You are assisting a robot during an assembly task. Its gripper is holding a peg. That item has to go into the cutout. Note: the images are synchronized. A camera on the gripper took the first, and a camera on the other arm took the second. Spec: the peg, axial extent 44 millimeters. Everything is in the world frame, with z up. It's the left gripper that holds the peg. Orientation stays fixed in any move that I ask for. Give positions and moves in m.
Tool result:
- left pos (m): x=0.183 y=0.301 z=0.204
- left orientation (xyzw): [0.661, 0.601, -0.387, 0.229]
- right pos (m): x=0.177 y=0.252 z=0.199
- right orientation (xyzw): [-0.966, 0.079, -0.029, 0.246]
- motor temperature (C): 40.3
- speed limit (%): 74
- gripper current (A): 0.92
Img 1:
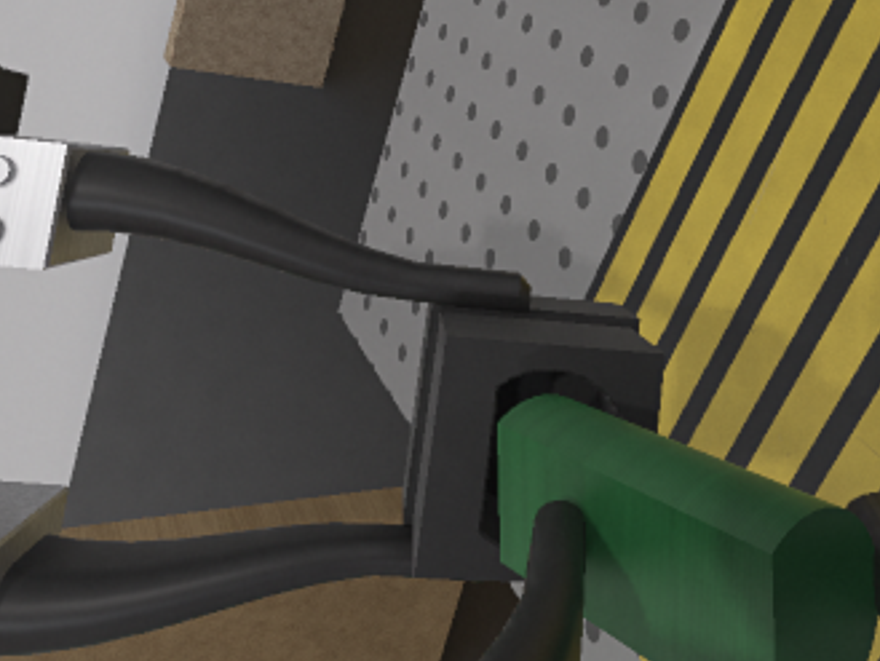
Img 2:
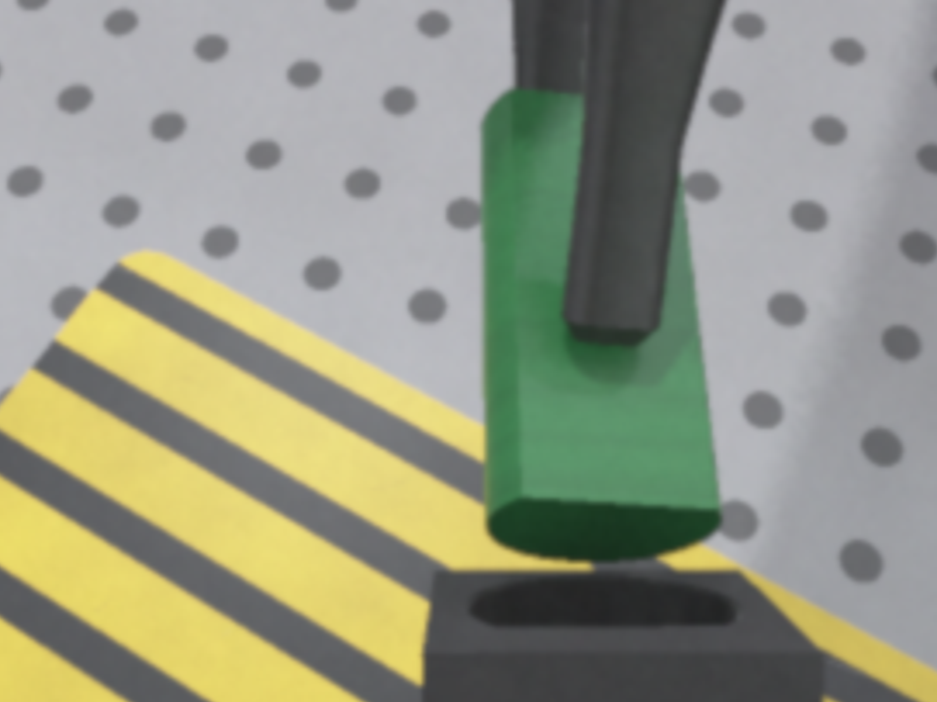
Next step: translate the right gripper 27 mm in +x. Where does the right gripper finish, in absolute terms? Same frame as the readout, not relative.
x=0.204 y=0.252 z=0.199
